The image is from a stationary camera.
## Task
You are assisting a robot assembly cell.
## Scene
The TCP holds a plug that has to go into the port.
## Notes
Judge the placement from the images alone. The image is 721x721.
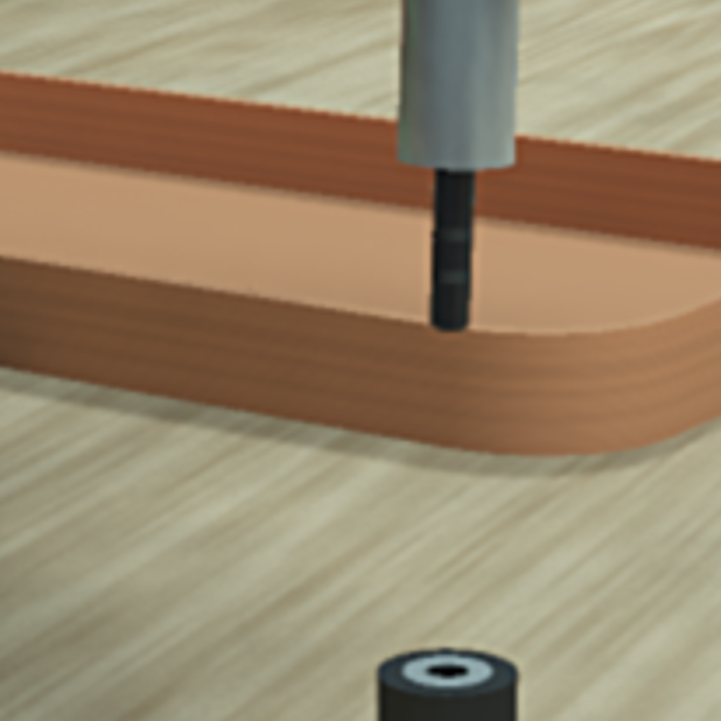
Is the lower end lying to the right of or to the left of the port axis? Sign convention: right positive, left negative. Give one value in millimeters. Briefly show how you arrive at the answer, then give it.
Lower end at (449, 329), port at (447, 671)
Gap along the axis ≈ 30.0 mm
Pushed straight in, it lands at (446, 671)
Its miss has a component of 0.6 px left
Scale that way ≈ 11.6 px/mm
Offset = 0.6 / 11.6 = 0.1 mm
Answer: -0.1
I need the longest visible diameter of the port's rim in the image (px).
45
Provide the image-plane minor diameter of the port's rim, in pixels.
15
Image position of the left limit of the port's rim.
(425, 671)
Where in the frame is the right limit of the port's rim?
(469, 671)
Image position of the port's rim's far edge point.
(447, 664)
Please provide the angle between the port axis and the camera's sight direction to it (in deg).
71
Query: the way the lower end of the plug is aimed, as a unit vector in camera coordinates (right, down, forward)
[-0.03, 0.95, 0.32]
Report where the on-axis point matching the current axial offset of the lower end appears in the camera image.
(450, 330)
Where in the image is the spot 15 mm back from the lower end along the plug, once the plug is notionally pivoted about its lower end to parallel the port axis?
(450, 149)
